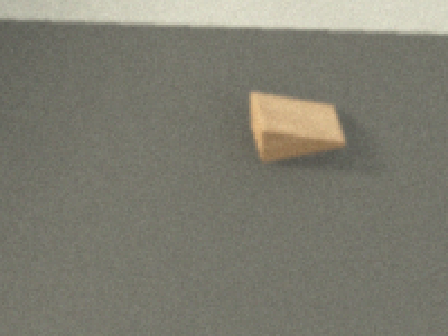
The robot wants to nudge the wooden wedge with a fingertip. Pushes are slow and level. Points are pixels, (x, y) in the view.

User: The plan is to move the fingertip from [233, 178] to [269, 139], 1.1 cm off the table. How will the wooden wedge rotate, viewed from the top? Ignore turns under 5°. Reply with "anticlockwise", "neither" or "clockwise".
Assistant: neither
